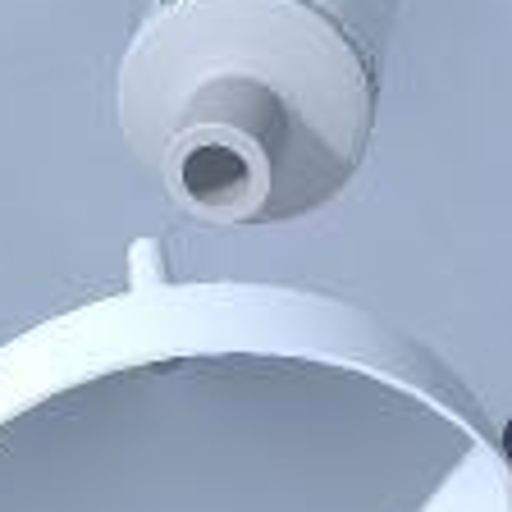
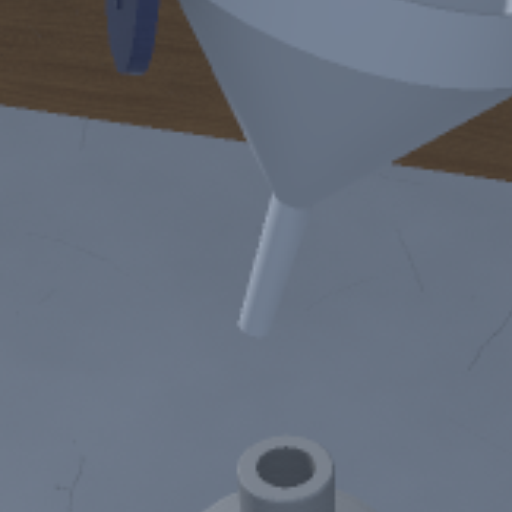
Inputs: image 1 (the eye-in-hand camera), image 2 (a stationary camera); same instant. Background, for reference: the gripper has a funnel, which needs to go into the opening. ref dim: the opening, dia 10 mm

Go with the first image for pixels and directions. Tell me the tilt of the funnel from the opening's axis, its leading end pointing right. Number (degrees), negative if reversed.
-15

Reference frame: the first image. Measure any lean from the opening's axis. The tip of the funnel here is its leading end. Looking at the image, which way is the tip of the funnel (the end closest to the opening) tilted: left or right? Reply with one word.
left

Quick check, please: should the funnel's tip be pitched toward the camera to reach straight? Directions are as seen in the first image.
Yes

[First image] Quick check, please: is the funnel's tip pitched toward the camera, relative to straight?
No

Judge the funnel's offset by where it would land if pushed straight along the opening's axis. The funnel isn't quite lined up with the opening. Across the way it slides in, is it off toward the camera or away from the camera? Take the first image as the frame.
toward

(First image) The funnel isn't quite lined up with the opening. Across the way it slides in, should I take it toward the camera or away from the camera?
away

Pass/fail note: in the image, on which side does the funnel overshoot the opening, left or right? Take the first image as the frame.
Left
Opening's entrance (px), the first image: (216,176)
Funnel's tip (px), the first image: (148,254)
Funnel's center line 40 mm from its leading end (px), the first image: (178,439)
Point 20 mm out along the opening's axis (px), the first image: (189,244)
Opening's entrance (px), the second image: (285,467)
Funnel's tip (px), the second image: (254,327)
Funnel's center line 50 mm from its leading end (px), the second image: (341,37)
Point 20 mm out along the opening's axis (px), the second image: (282,376)
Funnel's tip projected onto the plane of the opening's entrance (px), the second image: (260,459)
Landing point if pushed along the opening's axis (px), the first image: (190,156)

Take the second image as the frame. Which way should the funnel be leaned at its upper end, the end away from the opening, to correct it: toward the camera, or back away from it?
Toward the camera
